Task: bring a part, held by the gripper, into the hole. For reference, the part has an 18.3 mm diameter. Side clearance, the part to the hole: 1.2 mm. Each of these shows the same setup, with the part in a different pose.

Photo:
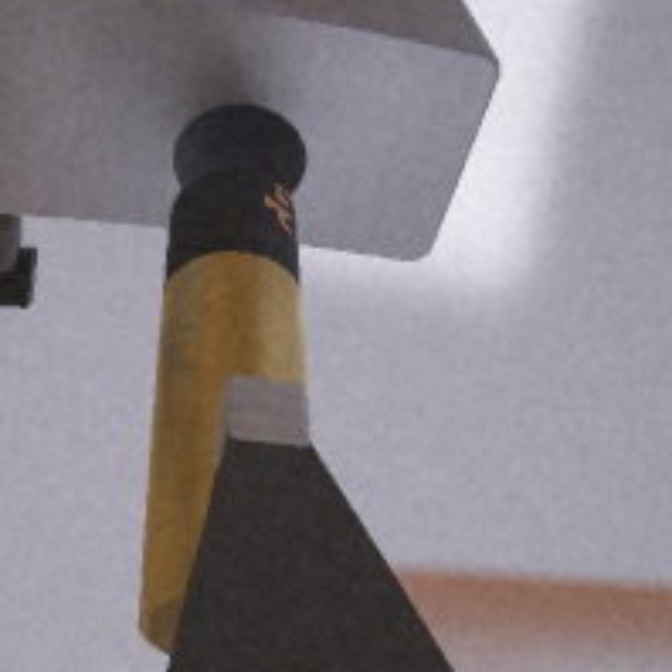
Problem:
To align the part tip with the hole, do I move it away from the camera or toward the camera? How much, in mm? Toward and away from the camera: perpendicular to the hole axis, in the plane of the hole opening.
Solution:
Toward, 2.4 mm
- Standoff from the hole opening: 12.0 mm

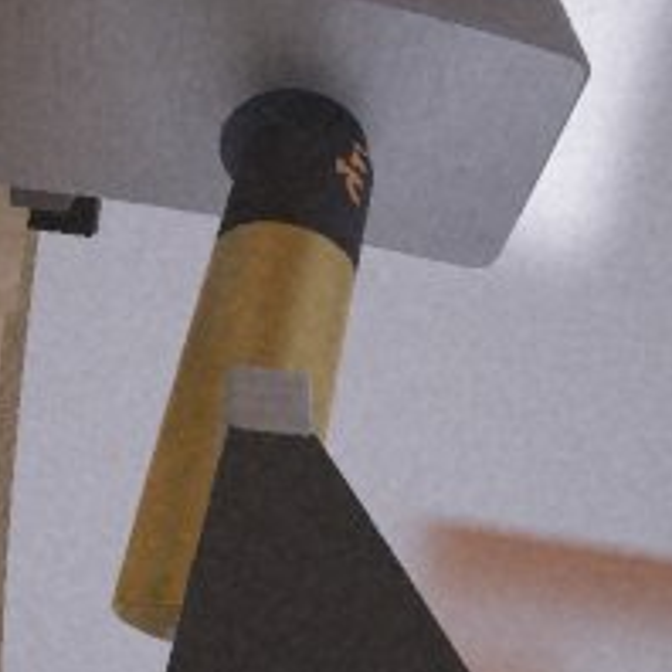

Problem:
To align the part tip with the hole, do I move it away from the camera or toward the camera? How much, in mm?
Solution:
Toward, 0.2 mm
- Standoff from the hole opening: 3.6 mm
